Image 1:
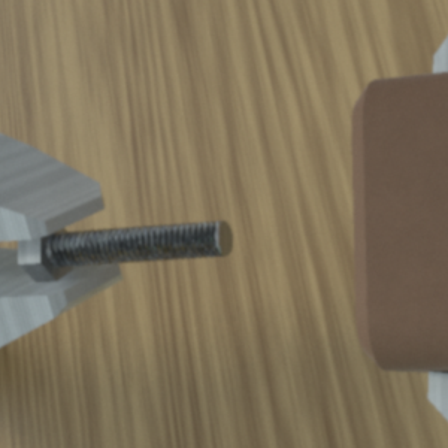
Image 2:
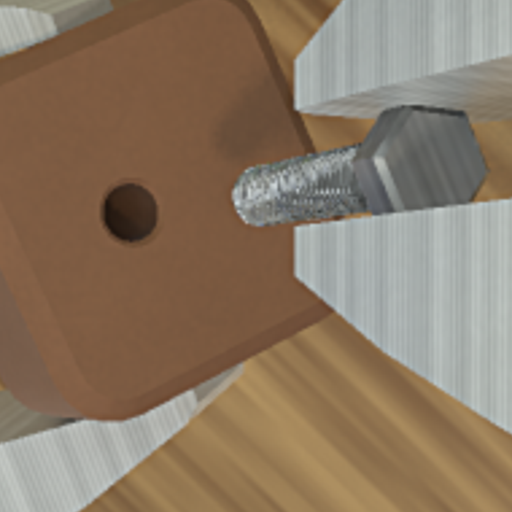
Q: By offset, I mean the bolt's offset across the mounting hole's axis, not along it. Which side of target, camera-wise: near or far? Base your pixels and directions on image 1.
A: Far.
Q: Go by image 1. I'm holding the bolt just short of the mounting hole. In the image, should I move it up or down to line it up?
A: down
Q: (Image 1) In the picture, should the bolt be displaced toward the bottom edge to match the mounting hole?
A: Yes
